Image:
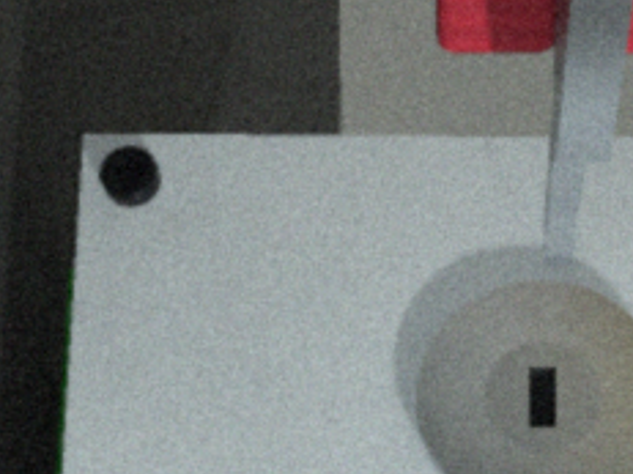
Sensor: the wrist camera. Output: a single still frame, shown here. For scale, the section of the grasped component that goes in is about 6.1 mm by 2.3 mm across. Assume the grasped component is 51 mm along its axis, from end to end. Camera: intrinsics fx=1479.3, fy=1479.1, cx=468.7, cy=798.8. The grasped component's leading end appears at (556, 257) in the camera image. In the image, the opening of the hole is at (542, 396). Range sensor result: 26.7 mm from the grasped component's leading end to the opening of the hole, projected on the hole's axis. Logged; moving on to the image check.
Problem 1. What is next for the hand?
It's lined up and straight, so push it straight in.
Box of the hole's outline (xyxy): [528, 366, 556, 427]
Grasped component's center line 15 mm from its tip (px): (567, 150)
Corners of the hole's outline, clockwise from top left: (528, 366), (556, 366), (556, 427), (528, 426)
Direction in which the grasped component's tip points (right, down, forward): [0.00, 0.18, 0.98]
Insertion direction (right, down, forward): [0.01, 0.17, 0.98]
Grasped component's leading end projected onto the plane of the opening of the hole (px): (543, 396)
